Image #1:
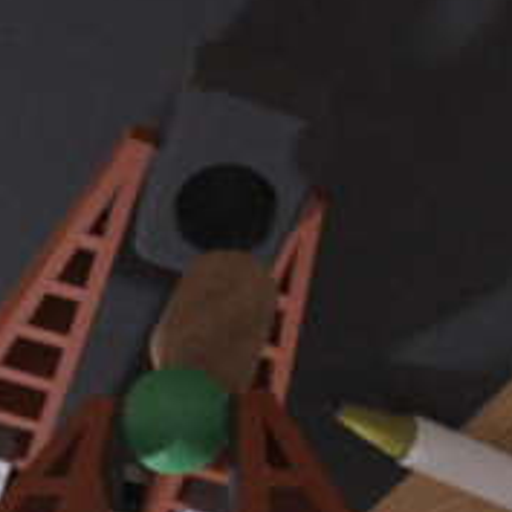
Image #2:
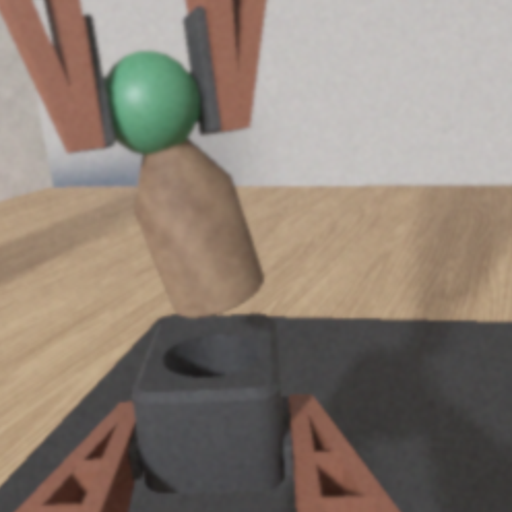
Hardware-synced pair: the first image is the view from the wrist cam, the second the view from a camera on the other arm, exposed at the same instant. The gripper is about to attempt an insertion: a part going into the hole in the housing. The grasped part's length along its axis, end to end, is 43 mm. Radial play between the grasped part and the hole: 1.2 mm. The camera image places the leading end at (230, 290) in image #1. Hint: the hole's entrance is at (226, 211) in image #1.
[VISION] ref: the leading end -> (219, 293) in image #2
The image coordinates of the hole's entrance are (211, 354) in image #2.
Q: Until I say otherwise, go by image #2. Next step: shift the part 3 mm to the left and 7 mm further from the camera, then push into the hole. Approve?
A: Not yet. Swing the part's rear end 14 degrees to the right and 4 degrees further from the camera, pivoting on its leading end. Then make that move, and slide it straight in.
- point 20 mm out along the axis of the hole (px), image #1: (227, 269)
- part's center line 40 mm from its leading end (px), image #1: (165, 443)
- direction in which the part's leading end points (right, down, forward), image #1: [0.30, -0.56, 0.78]
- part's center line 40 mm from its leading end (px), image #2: (137, 71)
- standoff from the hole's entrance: 16 mm
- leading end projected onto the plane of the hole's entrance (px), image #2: (225, 369)
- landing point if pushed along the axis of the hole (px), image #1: (229, 245)
